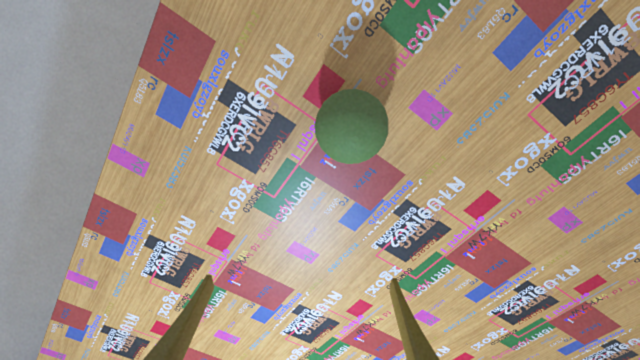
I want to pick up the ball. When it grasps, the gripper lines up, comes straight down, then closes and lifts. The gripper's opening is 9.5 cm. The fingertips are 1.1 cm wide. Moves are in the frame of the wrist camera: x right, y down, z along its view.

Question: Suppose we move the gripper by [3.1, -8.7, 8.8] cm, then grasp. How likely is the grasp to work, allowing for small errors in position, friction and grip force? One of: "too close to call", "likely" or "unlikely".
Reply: too close to call
